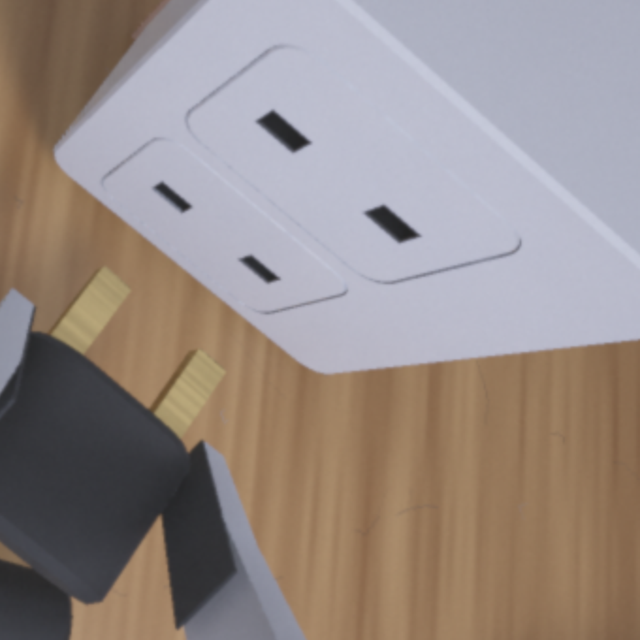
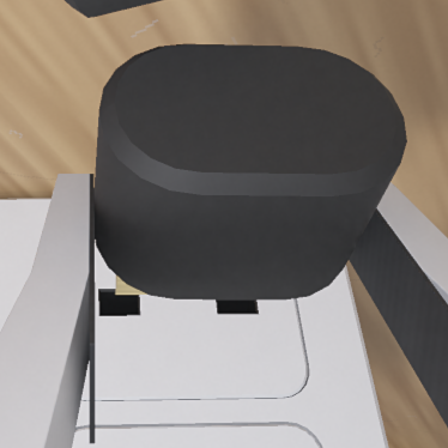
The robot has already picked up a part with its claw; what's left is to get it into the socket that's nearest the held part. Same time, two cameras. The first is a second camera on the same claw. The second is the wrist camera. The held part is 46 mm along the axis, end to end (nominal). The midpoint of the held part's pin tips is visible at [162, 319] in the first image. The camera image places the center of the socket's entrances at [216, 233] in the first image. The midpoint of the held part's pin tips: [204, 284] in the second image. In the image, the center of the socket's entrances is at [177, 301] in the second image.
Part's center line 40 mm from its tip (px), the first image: [24, 510]
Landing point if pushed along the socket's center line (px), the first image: [229, 217]

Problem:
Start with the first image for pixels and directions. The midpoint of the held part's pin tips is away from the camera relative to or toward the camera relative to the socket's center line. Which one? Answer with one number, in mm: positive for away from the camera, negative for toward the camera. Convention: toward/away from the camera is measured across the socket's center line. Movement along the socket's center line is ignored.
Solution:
-8.6

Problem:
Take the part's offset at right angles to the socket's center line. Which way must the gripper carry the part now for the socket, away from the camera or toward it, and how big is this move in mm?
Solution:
Away from the camera, 8.6 mm.
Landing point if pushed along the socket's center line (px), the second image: [192, 345]
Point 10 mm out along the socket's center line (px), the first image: [189, 274]
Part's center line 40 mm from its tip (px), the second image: [247, 133]

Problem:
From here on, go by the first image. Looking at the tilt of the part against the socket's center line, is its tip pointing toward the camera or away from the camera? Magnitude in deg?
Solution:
Away, 1°
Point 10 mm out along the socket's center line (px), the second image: [181, 276]

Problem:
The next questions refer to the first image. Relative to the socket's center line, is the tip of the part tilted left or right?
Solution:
Right
